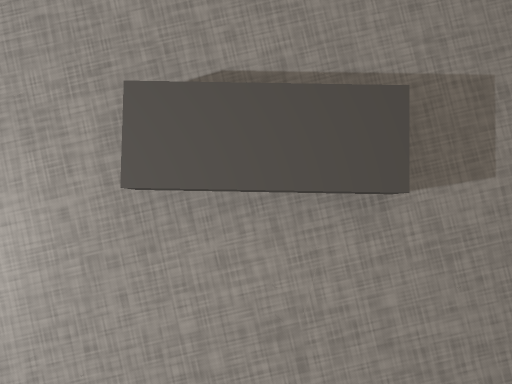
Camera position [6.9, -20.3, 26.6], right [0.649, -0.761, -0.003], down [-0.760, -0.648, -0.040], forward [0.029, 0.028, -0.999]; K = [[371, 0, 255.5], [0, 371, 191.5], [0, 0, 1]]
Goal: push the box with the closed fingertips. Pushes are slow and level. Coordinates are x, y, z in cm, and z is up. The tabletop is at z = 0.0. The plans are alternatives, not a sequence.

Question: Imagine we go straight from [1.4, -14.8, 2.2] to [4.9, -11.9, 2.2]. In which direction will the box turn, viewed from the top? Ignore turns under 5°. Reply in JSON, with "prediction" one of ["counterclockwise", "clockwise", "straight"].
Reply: {"prediction": "clockwise"}

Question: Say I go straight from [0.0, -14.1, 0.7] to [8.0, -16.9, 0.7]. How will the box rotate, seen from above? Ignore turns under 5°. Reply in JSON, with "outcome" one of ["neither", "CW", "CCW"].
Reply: {"outcome": "CW"}

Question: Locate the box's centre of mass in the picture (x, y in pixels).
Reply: [264, 140]

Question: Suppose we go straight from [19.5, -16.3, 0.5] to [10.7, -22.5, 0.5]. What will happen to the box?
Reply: It slides, and turns clockwise by about 50° (seen from above).

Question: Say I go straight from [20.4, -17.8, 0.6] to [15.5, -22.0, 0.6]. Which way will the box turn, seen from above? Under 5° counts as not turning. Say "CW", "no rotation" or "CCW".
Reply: CW

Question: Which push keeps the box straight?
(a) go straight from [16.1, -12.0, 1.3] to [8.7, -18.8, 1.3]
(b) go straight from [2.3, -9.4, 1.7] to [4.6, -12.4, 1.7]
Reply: (b)
